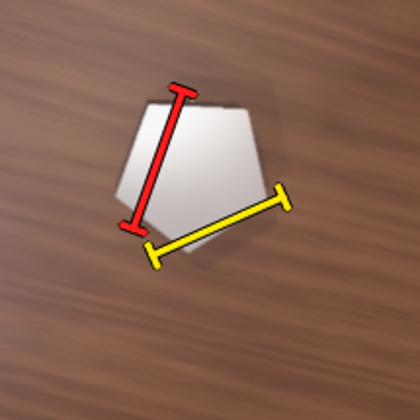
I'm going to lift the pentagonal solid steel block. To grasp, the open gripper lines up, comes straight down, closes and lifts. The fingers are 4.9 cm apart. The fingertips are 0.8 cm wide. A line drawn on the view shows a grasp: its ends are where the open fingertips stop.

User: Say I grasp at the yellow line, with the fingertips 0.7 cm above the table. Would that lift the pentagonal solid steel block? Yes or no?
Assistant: No
